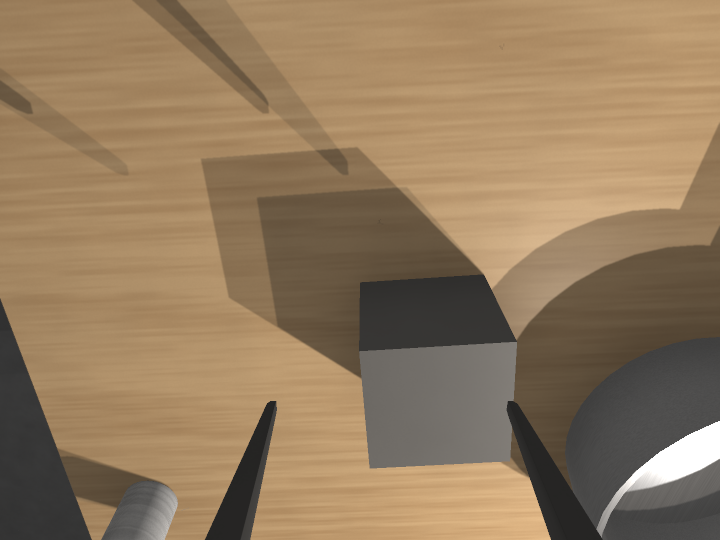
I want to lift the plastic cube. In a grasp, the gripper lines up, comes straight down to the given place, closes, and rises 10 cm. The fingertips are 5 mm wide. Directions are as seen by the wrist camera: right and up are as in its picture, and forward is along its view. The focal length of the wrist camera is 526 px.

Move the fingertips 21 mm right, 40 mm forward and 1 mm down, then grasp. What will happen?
It's held firmly, and lifts cleanly.

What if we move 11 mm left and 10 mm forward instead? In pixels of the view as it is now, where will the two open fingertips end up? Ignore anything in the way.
(251, 398) and (469, 398)

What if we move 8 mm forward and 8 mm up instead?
(280, 376) and (501, 376)

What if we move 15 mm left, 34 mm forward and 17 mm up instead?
(252, 343) and (447, 343)

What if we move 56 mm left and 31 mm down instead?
(114, 494) and (344, 495)

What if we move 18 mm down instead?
(276, 455) and (507, 456)

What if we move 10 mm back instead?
(271, 413) and (515, 413)
